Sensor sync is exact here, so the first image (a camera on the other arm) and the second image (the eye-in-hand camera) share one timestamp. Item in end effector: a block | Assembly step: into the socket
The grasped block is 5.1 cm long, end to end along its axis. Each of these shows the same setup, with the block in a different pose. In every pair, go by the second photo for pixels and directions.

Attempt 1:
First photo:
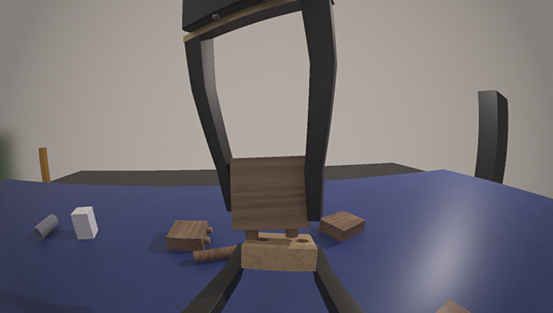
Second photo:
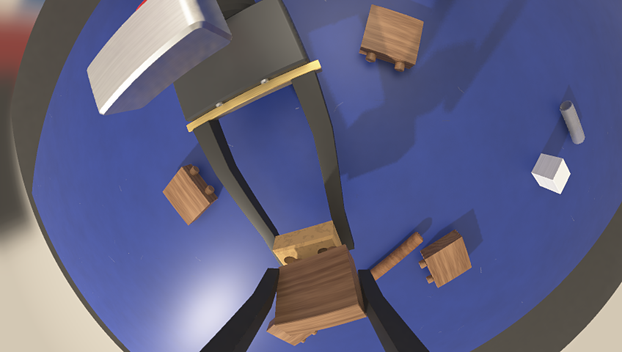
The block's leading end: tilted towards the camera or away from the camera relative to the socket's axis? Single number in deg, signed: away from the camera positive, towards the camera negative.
+1
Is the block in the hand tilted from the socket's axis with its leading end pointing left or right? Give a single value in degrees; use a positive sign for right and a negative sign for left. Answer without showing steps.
-5
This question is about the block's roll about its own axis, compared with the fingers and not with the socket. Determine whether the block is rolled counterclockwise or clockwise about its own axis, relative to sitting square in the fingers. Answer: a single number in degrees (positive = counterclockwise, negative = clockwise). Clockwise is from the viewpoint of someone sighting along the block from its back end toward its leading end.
+25
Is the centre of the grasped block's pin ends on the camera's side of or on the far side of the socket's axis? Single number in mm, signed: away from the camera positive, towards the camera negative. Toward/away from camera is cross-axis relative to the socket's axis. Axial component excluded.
-2.7
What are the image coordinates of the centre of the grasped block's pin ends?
[315, 256]
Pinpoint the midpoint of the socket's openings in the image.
[306, 256]
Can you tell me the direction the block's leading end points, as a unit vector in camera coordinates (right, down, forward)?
[-0.04, -0.46, 0.89]

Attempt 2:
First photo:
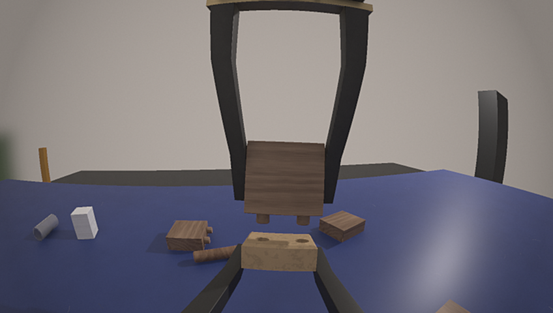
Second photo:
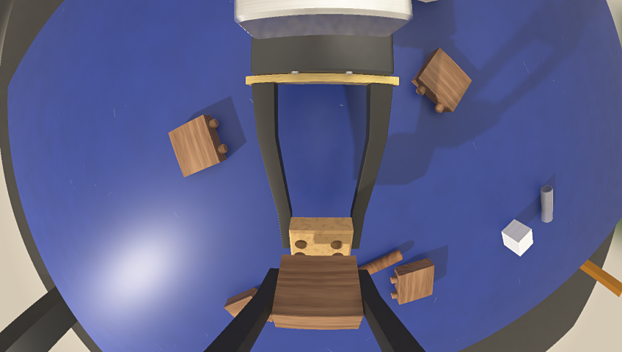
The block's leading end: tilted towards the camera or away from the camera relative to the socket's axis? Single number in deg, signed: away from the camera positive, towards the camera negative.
0
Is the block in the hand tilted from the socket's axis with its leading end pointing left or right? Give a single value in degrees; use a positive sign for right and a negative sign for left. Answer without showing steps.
0
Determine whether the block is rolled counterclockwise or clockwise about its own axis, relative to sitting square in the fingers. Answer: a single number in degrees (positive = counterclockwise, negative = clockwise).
0
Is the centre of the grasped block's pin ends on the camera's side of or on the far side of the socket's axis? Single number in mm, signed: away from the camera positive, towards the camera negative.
0.0
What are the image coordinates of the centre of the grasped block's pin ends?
[318, 256]
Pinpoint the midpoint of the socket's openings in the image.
[319, 244]
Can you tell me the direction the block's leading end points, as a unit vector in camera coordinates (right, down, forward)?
[0.04, -0.47, 0.88]

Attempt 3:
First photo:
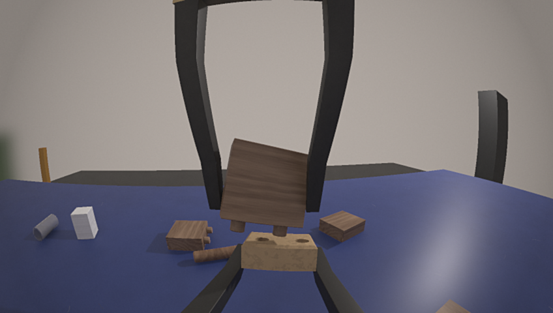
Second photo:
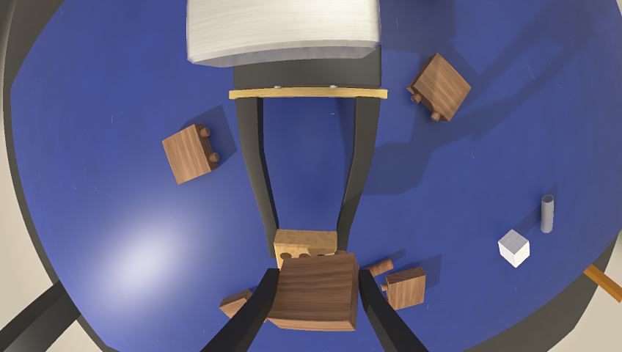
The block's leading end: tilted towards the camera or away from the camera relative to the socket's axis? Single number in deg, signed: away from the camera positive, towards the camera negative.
-6
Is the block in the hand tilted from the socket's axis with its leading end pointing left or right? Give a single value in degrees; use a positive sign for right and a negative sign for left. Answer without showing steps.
+5
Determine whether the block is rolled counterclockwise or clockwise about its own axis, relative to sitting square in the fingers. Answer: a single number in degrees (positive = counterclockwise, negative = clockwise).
+20
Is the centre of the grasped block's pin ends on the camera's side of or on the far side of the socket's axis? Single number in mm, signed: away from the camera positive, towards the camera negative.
-12.5
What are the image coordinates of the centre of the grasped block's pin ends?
[322, 254]
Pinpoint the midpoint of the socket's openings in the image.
[303, 257]
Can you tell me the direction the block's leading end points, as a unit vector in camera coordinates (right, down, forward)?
[0.16, -0.57, 0.80]
